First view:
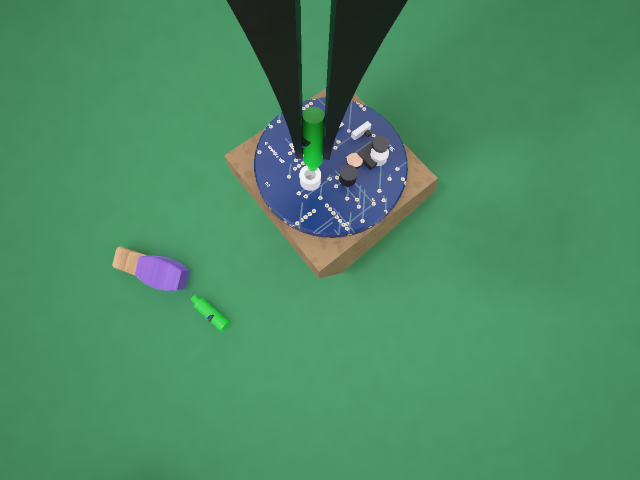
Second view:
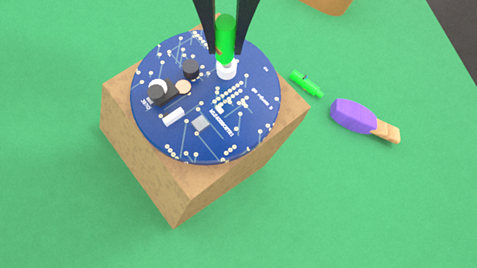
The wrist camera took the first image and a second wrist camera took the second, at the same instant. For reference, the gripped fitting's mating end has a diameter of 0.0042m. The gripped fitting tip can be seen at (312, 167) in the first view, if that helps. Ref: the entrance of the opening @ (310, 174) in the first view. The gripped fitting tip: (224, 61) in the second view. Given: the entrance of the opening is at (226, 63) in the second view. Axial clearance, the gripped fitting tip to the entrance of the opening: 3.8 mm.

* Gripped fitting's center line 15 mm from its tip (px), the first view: (313, 142)
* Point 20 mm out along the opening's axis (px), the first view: (310, 148)
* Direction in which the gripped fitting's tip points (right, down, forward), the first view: [-0.03, 0.40, 0.92]
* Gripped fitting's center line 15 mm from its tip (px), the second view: (225, 43)
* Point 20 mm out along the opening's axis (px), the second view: (228, 34)
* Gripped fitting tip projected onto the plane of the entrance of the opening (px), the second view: (224, 66)
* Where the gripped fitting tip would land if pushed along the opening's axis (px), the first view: (312, 171)
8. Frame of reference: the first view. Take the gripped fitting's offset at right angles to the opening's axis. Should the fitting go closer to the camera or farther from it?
Closer
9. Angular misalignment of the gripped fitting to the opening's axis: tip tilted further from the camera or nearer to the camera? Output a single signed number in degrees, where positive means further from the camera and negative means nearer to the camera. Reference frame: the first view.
-6.6
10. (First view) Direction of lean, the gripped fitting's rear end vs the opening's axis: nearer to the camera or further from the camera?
Further
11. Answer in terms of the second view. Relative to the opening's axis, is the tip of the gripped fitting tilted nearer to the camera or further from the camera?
Further
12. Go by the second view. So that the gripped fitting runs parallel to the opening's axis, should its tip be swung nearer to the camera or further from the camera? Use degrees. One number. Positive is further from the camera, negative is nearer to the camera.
-6.6
